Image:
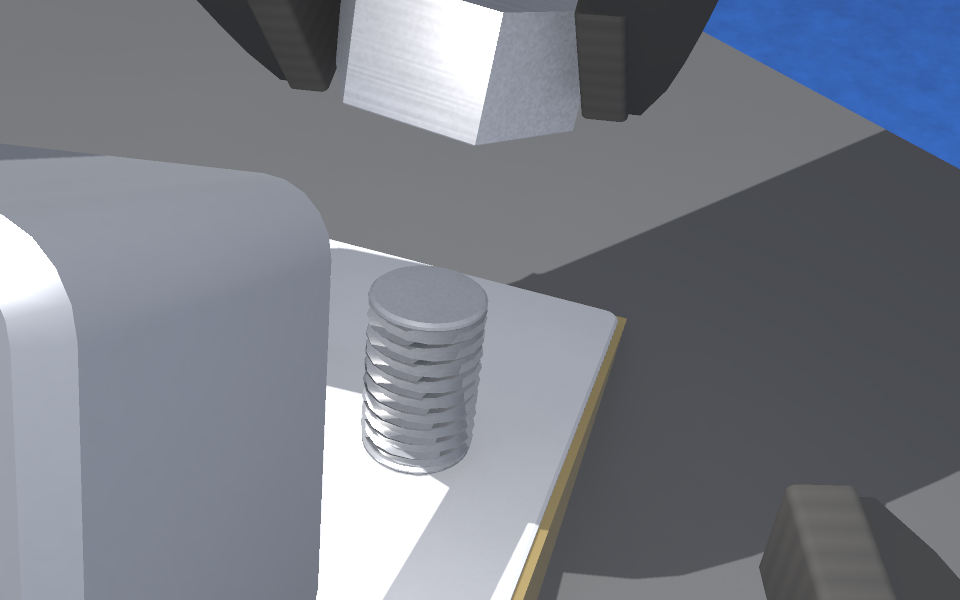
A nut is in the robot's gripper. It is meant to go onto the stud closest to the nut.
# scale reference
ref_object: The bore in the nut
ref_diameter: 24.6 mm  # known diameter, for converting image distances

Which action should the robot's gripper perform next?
Swing the nut's rear end 5° left, pivoting on its leading end. Move the nut 1 mm left and 2 mm closer to the camera. Then guide it straight on.
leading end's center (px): (450, 93)
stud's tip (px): (429, 292)
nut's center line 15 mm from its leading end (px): (467, 6)
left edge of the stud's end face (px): (372, 287)
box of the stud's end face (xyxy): [372, 265, 485, 323]
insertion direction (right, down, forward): [-0.11, 0.85, 0.51]
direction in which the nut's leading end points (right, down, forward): [-0.20, 0.83, 0.52]
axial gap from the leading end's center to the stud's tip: 39 mm
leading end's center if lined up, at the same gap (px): (447, 97)
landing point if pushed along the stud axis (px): (432, 287)
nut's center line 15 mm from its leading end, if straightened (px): (458, 4)
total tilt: 6°
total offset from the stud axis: 2 mm
